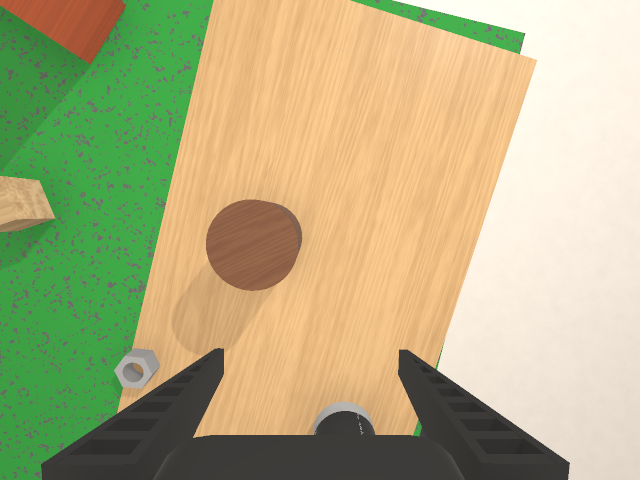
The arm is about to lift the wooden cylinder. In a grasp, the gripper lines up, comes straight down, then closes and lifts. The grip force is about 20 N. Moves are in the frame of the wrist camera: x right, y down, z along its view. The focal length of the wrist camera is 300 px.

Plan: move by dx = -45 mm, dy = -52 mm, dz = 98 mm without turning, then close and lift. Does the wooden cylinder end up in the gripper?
Yes
